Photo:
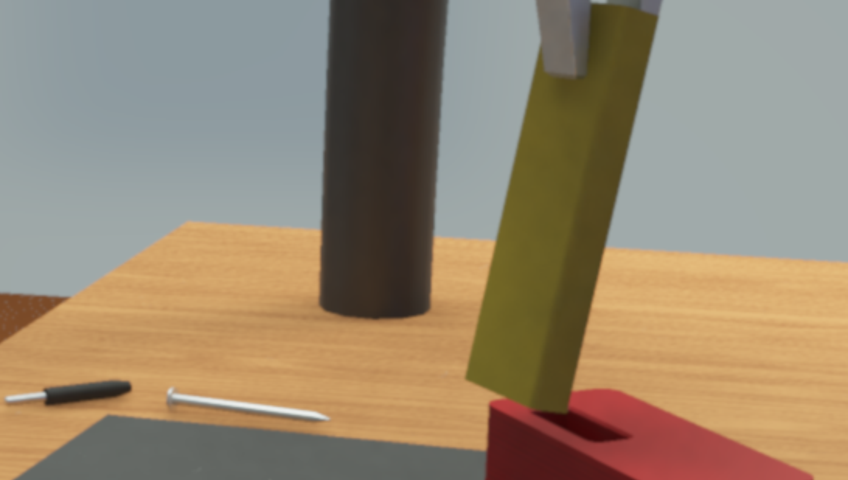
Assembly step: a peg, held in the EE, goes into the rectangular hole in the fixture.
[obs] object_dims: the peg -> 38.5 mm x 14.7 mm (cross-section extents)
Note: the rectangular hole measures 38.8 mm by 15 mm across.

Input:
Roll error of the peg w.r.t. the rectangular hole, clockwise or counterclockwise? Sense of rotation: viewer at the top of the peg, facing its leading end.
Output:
Counterclockwise

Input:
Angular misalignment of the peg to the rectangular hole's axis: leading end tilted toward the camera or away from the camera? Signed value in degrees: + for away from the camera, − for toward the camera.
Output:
-7

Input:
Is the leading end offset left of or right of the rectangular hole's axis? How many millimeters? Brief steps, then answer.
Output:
Leading end at x=514, y=395, rectangular hole at x=578, y=422
Gap along the axis ≈ 10.9 mm
Pushed straight in, it lands at x=512, y=429
Its miss has a component of 65.7 px left
Scale that way ≈ 3.22 px/mm
Offset = 65.7 / 3.22 = 20.4 mm
So: Left, 20.4 mm

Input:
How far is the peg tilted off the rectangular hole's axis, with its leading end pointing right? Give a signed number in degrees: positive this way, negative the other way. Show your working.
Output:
Leading end at x=514, y=395
50 mm back along its center line: x=551, y=236
If it were straight, that would be at x=523, y=234
The difference has a component of 27.4 px right
At about 3.32 px/mm, that's 27.4 / 3.32 = 8.3 mm
Its top leans asin(8.3 / 50) = 10° that way, so its leading end points left
So: -10

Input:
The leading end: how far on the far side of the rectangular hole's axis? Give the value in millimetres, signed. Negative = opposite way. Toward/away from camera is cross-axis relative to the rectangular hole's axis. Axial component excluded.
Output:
-12.1

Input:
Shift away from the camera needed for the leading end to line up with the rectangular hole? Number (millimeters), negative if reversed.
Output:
+12.1

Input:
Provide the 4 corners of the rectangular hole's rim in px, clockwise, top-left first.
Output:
x=526, y=409, x=565, y=404, x=634, y=437, x=593, y=442

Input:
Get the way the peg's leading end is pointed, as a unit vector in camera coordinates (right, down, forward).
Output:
[-0.22, 0.97, 0.11]

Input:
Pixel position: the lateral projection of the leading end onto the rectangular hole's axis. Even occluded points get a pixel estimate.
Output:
x=581, y=389
